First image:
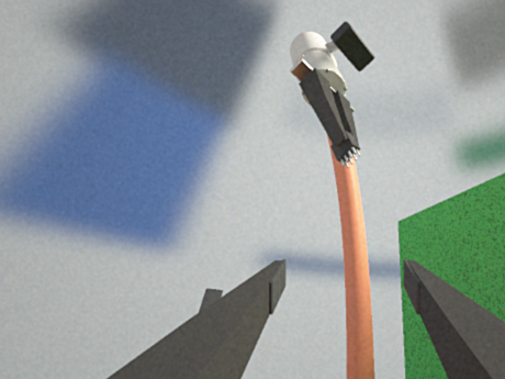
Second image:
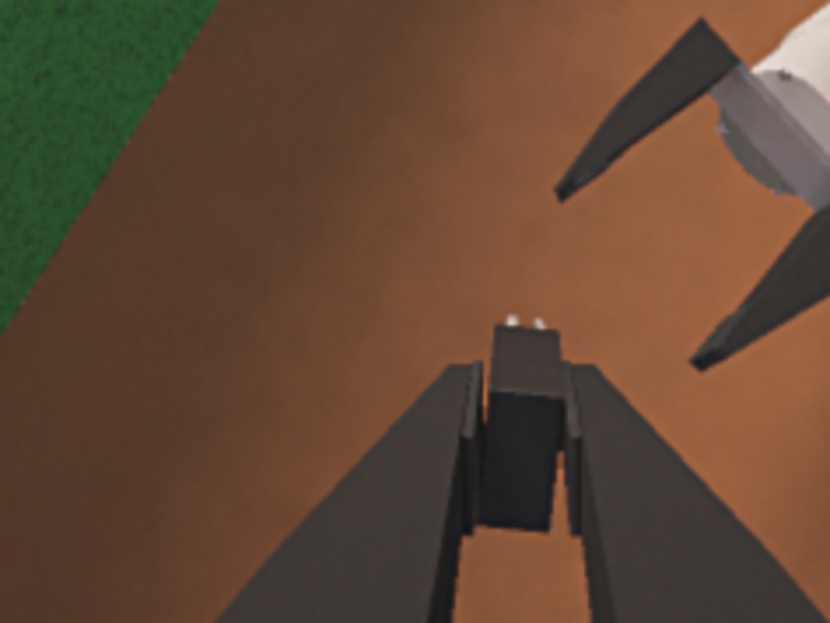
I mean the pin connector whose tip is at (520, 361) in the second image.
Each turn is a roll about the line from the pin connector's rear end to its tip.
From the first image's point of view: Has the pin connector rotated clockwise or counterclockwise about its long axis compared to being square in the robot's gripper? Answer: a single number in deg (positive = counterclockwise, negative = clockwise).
6
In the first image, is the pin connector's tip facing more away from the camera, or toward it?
Toward
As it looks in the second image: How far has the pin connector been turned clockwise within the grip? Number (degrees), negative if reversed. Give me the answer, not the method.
6
